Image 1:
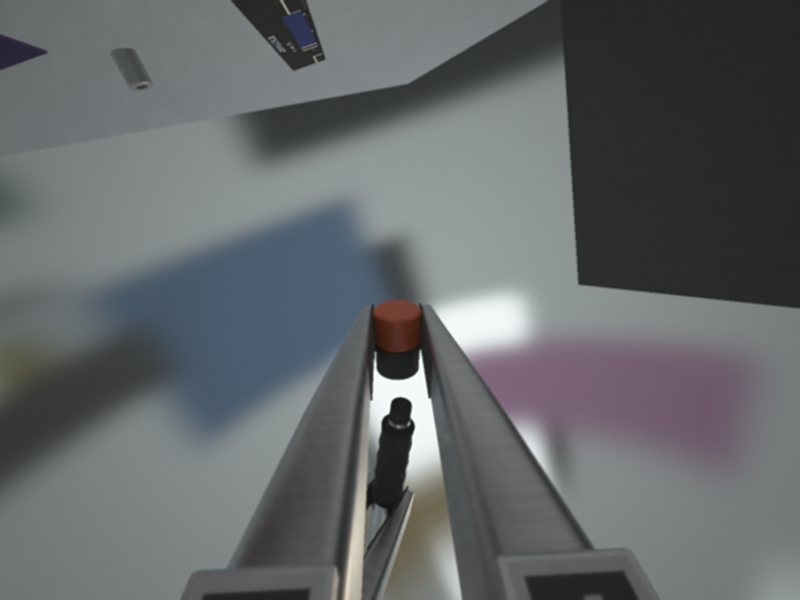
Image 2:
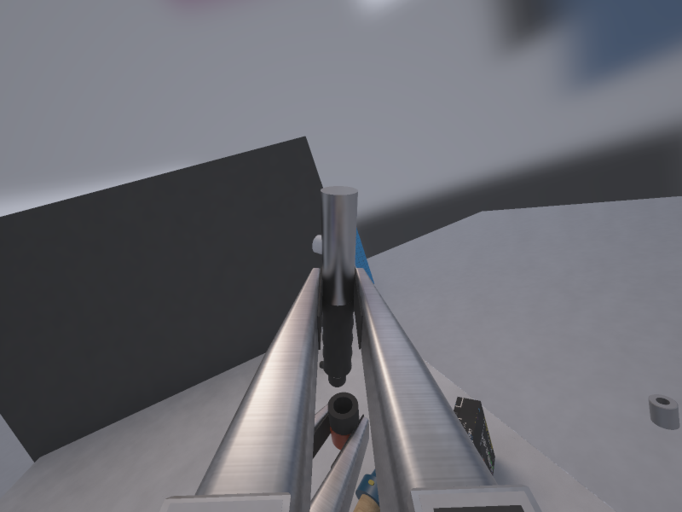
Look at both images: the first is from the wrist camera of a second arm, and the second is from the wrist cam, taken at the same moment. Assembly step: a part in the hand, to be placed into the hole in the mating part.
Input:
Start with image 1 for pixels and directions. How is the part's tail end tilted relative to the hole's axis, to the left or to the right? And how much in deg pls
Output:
8 degrees left
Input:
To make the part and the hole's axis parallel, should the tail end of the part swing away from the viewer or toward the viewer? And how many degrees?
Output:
3 degrees away
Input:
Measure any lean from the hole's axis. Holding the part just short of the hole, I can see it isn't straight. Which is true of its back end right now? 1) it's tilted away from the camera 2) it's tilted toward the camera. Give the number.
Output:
2
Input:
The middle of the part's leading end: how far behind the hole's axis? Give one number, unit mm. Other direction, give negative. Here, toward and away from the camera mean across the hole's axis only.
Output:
-0.9
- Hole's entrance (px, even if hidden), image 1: [397, 366]
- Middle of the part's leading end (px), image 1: [401, 403]
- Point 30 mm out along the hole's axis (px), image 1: [398, 425]
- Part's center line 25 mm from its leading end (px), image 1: [393, 451]
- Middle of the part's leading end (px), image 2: [337, 379]
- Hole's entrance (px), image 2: [342, 404]
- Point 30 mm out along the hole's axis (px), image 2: [338, 359]
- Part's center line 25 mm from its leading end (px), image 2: [337, 343]
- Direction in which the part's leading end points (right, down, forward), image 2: [-0.01, 0.89, 0.46]
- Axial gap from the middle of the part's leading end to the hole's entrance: 17.4 mm
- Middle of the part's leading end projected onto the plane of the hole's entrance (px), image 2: [339, 405]
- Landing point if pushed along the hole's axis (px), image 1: [401, 367]
